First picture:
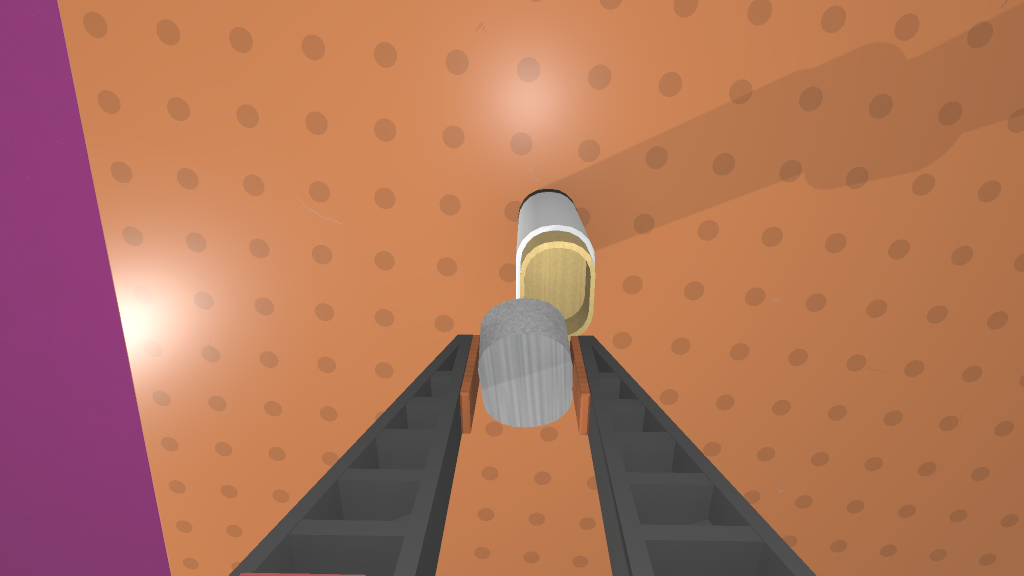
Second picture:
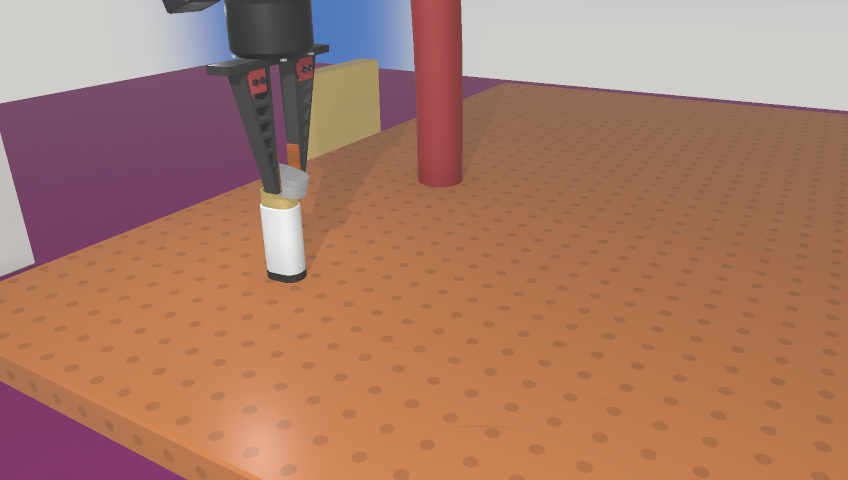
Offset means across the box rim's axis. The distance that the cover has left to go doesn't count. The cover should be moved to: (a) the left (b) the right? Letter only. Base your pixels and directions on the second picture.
a
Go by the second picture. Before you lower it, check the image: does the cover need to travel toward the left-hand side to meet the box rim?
Yes
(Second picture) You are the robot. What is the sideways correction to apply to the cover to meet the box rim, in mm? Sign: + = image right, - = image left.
-6 mm
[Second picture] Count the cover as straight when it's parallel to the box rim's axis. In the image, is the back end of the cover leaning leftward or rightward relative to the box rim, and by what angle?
Rightward, 13°
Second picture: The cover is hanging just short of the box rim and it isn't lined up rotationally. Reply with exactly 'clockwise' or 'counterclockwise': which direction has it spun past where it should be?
counterclockwise
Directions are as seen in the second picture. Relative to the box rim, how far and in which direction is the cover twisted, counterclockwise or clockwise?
It's twisted 4° counterclockwise.
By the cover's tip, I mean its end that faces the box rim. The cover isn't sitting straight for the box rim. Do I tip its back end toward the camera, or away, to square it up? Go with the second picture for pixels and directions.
Away
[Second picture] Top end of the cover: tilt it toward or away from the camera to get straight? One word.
away
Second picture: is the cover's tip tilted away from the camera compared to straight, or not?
yes
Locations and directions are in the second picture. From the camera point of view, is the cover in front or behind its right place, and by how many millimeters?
In front, 16 mm
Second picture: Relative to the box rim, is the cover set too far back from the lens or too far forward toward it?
Too far forward toward the lens, 16 mm.
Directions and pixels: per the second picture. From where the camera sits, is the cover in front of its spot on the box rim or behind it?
in front
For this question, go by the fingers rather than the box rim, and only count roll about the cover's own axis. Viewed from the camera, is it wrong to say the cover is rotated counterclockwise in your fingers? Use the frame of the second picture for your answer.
No
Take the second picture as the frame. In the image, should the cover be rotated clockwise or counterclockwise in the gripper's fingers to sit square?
clockwise
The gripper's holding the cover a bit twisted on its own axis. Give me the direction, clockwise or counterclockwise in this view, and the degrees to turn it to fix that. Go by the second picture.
Clockwise, 4°
